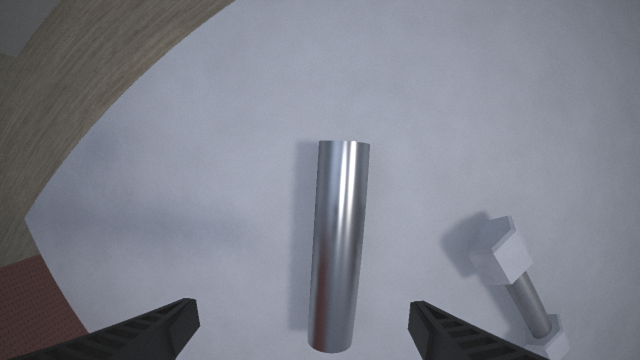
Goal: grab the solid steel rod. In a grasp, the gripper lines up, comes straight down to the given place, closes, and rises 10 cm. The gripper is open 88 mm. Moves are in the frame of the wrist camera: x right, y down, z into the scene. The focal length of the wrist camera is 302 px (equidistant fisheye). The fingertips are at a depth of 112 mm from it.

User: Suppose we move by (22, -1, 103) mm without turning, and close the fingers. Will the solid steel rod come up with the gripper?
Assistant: No.

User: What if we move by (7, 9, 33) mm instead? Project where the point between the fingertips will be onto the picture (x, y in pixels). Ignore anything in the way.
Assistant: (318, 306)

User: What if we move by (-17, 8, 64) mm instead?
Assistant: (279, 285)

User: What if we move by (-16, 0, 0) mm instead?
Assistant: (262, 318)

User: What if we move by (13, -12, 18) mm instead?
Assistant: (331, 277)
